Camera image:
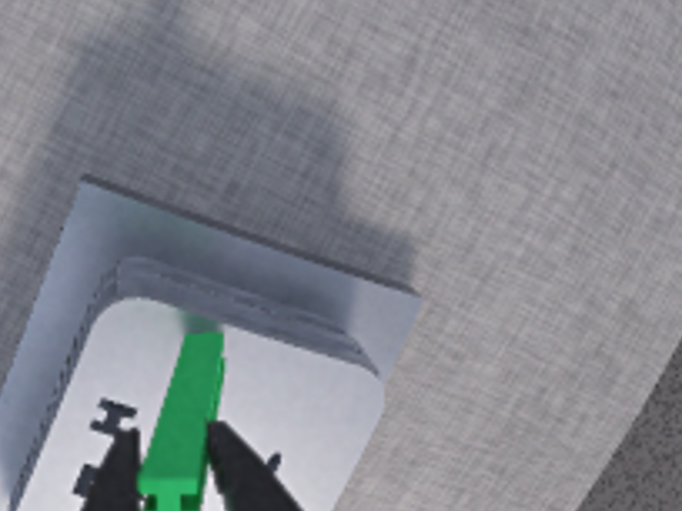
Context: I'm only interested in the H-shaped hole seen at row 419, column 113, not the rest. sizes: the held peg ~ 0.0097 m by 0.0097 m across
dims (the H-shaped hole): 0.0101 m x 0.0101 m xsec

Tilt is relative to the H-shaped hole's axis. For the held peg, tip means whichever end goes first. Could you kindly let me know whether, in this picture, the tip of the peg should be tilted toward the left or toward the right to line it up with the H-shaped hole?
The tip should be tilted toward the left.
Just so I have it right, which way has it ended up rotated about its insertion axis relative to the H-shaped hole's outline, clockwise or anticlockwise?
Anticlockwise
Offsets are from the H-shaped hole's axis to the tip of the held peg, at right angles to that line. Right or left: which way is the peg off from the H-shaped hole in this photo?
It's off to the right.
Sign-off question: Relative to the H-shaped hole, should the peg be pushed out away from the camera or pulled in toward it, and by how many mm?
Out away from the camera, 19 mm
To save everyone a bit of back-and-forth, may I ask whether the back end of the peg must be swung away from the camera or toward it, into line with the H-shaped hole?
Away
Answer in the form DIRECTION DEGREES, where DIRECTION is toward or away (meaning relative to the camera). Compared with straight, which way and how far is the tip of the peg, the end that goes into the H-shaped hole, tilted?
away 3.6
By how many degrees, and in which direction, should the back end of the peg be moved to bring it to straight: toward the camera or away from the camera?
3.6°, away from the camera
